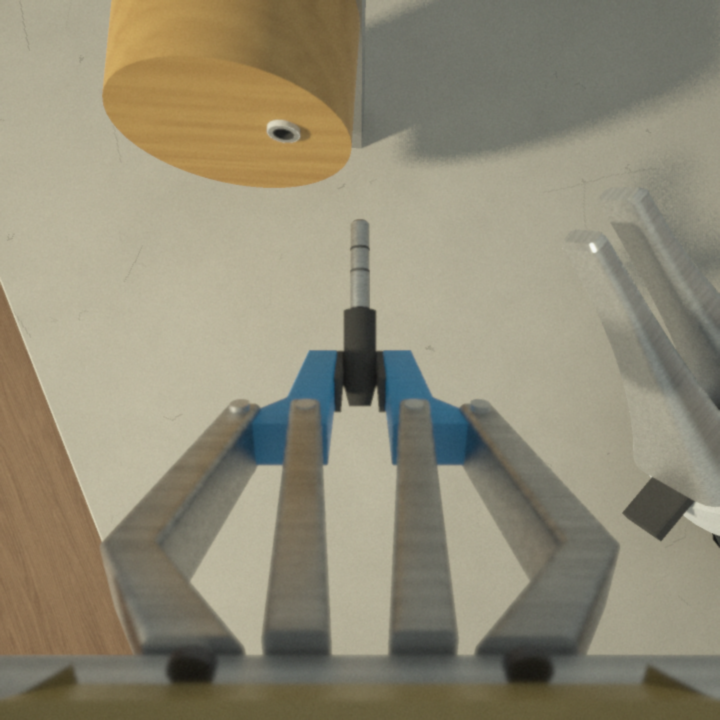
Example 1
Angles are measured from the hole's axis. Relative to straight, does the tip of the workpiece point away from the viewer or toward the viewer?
away
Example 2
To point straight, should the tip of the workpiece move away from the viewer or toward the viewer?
toward
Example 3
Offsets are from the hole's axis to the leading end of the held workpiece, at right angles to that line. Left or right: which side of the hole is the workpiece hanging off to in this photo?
right
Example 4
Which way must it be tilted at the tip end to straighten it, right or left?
right
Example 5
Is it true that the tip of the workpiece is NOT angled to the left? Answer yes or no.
no
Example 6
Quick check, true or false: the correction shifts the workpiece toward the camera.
True
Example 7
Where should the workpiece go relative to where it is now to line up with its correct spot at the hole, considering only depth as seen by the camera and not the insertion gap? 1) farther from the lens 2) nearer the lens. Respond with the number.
2
